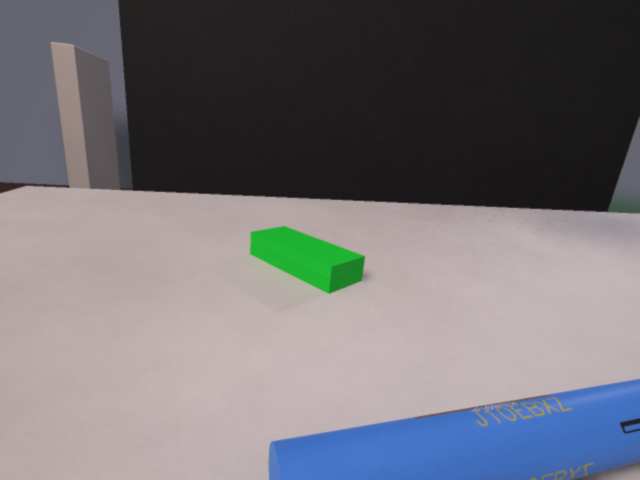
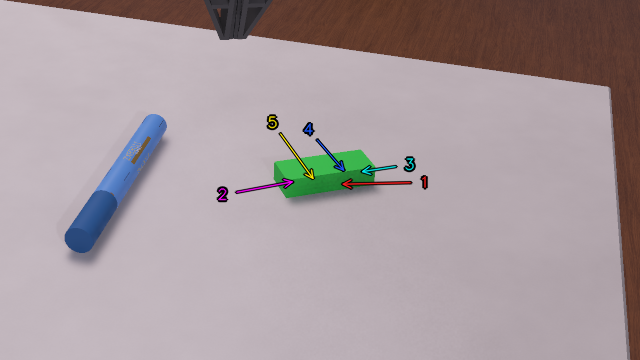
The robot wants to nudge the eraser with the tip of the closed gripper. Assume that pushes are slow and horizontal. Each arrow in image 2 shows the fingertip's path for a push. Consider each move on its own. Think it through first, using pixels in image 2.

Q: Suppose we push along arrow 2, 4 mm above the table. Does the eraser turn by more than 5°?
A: Center of mass: (324, 173)
Path: (236, 192) to (292, 181)
The line of the push goes through the center of mass.
That leaves almost no lever to turn it.
Answer: No.

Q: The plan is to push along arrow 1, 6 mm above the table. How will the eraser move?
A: Center of mass: (324, 173)
Path: (410, 182) to (343, 184)
Looking along the push, its line passes 12 mm left of the center of mass.
The fingertip meets that side 76° from head-on, so it slides along it, and the force ends up near the center of mass.
Answer: It slides along with almost no turn.
